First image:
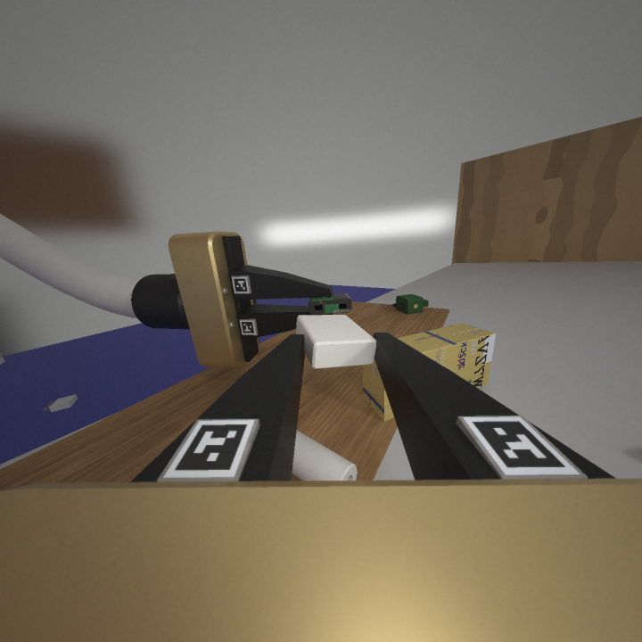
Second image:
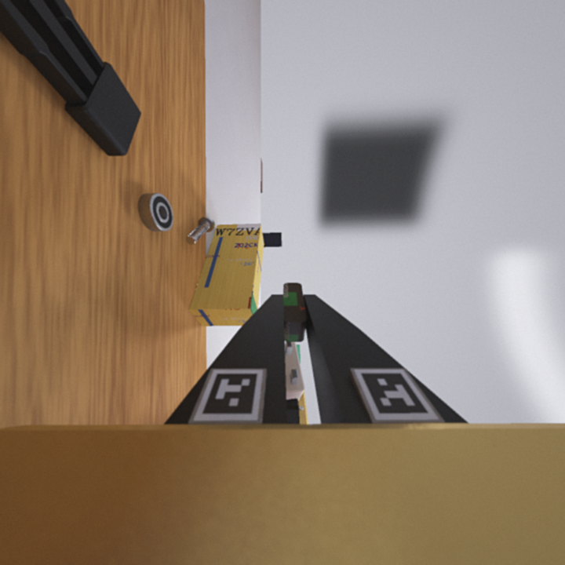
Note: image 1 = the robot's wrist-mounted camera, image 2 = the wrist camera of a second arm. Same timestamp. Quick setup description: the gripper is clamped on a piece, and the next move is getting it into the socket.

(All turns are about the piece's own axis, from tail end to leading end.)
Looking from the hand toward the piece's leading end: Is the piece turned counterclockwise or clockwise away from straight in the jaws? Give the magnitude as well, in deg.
clockwise, 7 deg

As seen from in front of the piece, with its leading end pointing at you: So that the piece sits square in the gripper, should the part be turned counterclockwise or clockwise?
clockwise

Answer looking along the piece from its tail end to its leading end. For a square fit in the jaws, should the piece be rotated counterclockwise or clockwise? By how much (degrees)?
counterclockwise, 7 deg

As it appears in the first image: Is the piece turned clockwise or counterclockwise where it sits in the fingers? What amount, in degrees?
clockwise, 7 deg
